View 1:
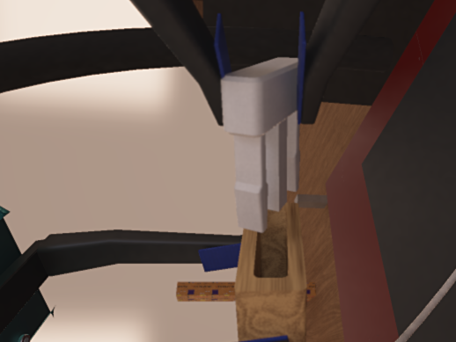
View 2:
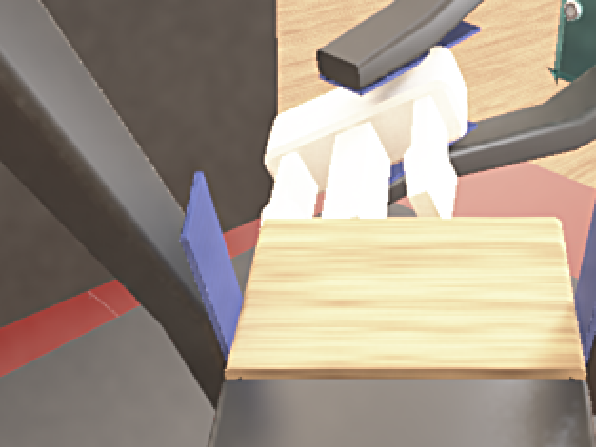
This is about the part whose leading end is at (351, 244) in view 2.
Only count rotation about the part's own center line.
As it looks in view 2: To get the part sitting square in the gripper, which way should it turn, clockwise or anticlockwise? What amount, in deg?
clockwise, 23°
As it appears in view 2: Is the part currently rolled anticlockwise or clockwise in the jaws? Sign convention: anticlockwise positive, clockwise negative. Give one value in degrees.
23
